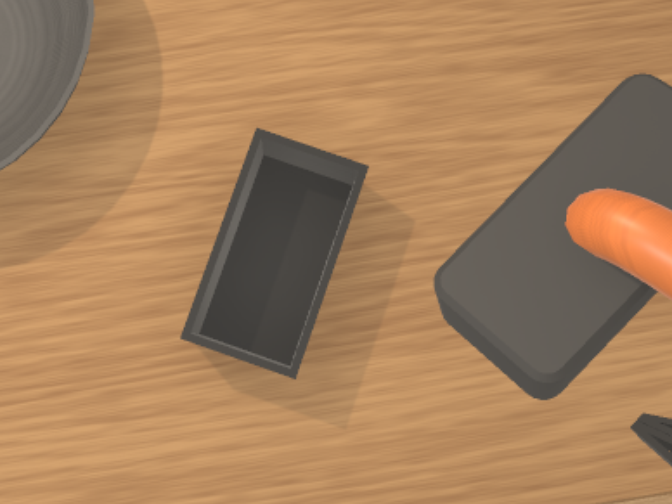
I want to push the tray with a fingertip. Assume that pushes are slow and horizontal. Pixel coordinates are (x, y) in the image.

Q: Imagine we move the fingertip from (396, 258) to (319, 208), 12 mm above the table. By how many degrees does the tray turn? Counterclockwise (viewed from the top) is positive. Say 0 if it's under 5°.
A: 18
